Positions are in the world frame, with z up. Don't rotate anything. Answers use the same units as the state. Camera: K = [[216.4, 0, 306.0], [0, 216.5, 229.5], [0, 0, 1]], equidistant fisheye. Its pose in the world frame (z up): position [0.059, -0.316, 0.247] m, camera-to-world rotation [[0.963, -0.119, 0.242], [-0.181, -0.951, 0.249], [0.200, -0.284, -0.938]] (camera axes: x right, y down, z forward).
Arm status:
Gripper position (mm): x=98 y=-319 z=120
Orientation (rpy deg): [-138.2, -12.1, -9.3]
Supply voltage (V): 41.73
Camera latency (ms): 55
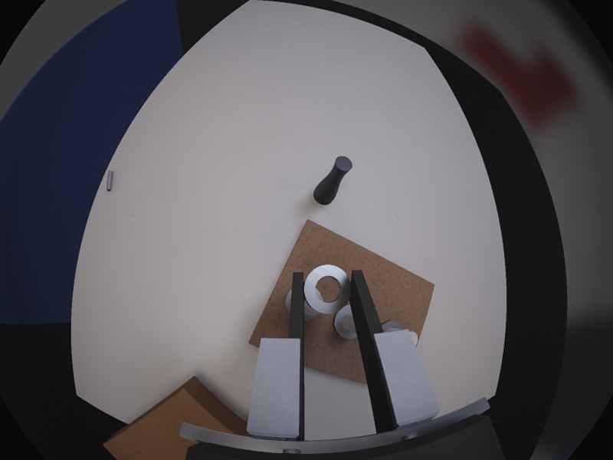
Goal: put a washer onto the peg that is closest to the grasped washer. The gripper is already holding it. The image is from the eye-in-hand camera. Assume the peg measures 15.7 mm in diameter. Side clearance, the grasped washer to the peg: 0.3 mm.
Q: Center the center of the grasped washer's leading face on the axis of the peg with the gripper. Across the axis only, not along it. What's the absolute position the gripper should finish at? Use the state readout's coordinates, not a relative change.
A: x=91 y=-327 z=120

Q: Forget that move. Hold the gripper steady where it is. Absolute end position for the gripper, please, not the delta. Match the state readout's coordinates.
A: x=98 y=-319 z=120
